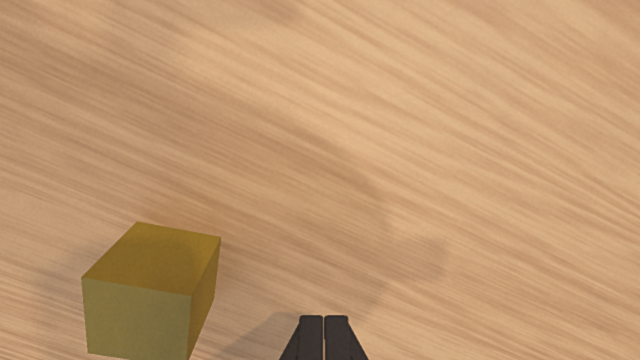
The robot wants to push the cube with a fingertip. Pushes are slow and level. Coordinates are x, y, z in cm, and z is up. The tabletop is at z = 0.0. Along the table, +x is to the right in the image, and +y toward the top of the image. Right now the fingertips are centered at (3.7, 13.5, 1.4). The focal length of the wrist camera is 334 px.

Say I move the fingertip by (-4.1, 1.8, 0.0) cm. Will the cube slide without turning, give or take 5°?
No.
